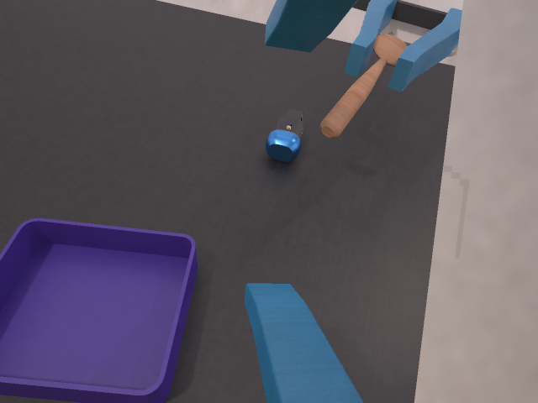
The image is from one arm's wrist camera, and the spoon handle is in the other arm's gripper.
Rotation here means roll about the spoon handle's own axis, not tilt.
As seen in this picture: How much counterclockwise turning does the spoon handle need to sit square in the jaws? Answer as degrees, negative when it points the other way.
18

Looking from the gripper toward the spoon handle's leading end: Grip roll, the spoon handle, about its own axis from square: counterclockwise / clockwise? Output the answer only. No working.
counterclockwise

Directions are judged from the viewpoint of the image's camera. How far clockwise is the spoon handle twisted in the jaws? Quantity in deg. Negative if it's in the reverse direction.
18

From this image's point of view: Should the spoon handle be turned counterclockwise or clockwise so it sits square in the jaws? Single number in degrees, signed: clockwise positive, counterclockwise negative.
-18

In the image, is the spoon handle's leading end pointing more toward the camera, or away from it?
toward
